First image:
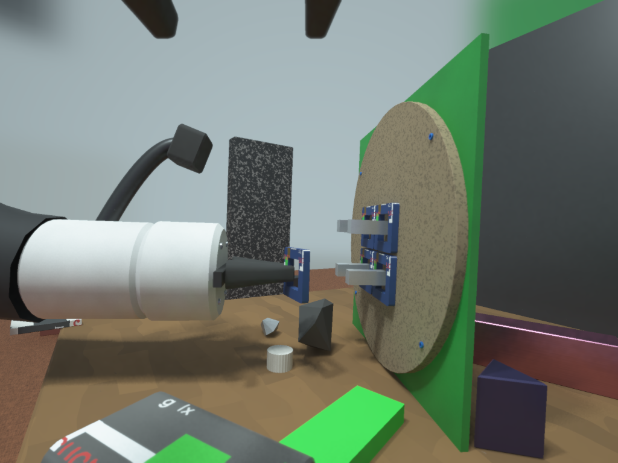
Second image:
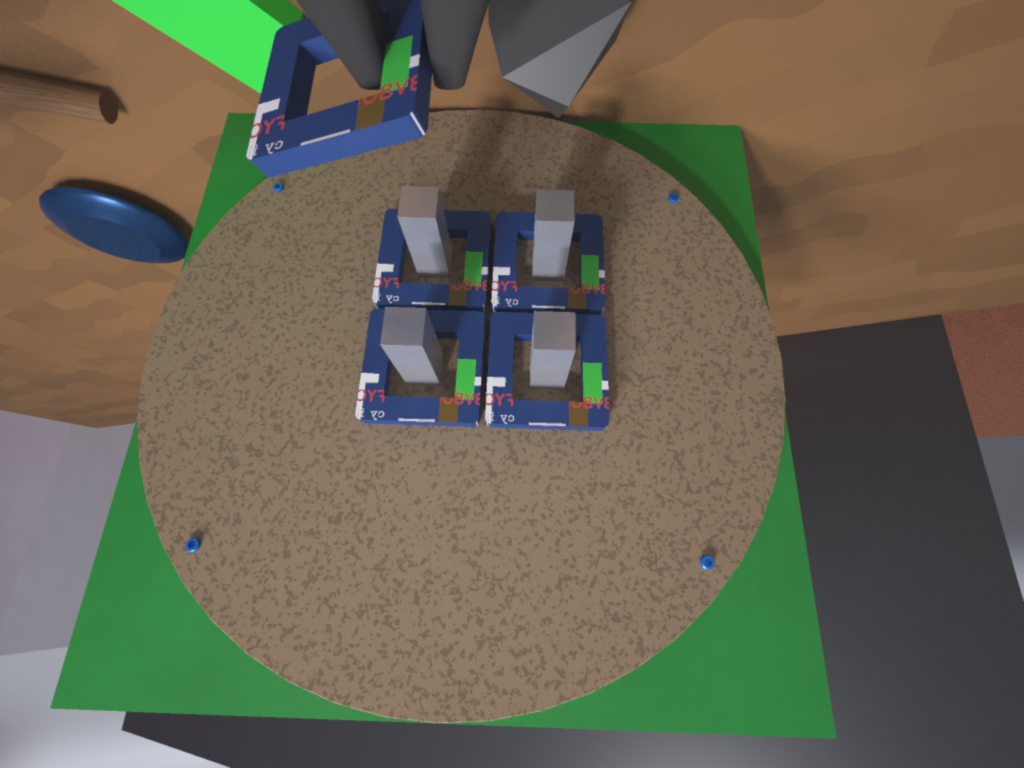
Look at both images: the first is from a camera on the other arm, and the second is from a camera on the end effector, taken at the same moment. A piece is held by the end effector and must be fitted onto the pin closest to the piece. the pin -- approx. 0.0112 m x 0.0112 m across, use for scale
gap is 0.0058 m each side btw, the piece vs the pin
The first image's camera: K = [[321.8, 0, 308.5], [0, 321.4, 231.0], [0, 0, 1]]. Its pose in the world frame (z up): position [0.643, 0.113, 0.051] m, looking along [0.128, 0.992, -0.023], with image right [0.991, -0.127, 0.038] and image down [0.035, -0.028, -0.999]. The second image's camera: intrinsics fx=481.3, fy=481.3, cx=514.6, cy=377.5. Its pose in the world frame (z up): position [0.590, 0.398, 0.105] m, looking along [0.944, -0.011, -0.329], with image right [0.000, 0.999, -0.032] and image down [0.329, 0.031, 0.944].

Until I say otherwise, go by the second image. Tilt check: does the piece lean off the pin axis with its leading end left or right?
right
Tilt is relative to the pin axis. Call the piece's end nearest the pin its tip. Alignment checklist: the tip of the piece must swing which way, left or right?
left
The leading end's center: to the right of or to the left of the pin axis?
left
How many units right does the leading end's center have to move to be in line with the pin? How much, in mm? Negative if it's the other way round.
7.1
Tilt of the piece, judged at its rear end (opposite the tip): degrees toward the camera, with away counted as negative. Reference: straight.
-6°
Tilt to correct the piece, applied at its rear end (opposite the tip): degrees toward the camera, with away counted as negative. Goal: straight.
6°
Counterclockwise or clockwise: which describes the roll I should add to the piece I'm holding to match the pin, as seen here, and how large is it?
Clockwise, 2°.
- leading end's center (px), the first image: (299, 273)
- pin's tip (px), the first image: (347, 276)
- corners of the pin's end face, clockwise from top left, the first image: (345, 268), (349, 270), (348, 284), (345, 282)
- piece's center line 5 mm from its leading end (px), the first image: (293, 273)
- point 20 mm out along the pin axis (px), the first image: (322, 276)
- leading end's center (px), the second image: (352, 89)
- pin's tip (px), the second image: (418, 201)
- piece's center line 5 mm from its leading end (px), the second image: (338, 68)
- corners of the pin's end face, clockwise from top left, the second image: (401, 185), (438, 186), (435, 217), (397, 216)
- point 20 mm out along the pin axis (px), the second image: (403, 149)
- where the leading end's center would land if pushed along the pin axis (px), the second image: (395, 209)
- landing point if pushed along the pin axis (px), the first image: (349, 274)
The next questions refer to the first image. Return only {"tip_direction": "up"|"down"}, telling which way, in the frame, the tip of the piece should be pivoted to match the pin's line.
{"tip_direction": "down"}
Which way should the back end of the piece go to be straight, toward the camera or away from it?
Away from the camera, by 17°.
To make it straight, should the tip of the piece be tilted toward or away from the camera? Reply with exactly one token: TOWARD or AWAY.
TOWARD
